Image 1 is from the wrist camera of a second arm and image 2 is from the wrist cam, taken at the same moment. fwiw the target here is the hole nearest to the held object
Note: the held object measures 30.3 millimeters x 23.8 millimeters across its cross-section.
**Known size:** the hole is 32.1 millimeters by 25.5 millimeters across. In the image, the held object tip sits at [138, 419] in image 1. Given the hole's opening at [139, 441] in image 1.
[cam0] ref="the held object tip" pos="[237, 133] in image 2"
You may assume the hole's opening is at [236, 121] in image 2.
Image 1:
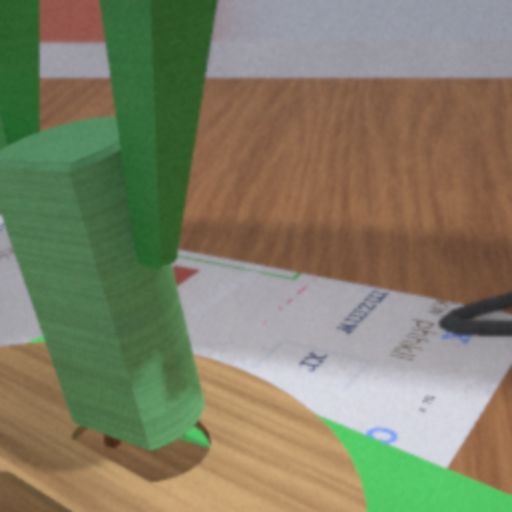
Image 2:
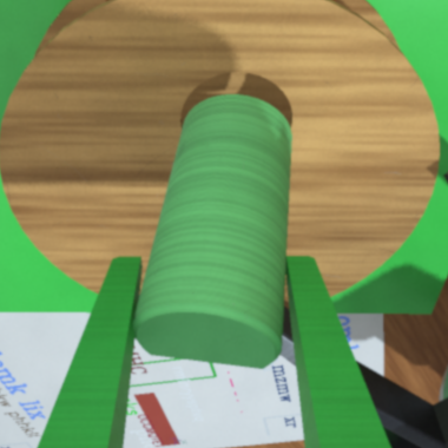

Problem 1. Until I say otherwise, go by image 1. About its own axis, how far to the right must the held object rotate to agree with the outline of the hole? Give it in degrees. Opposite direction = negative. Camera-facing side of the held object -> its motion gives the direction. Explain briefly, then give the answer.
Across its leading end, its midline runs from [105, 445] to [170, 394]
Matched to the hole, that would run from [104, 445] to [170, 394]
So it's rolled about 1° to the right
Final answer: -1
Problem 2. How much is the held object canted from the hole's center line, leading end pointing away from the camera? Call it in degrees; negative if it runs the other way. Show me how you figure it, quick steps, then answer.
If it were straight, the held object would be seen about 58° from end-on
It's seen about 58° from end-on
Its tail end leans 58 - 58 = 0°
Final answer: 0
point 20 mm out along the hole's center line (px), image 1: [135, 363]
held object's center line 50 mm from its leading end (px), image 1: [74, 204]
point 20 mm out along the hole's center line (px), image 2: [239, 165]
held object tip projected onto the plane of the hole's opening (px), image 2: [236, 121]
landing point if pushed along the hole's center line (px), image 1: [139, 441]
